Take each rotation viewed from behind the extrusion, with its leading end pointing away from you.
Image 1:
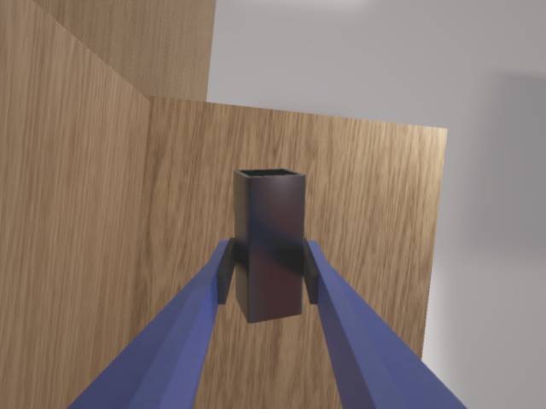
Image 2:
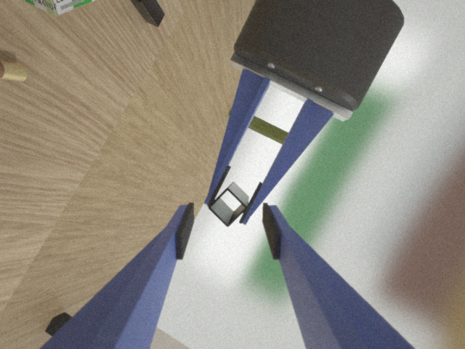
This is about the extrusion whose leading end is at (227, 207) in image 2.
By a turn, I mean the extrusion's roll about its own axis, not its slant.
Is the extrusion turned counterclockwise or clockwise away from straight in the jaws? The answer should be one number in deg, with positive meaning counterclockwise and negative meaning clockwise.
18
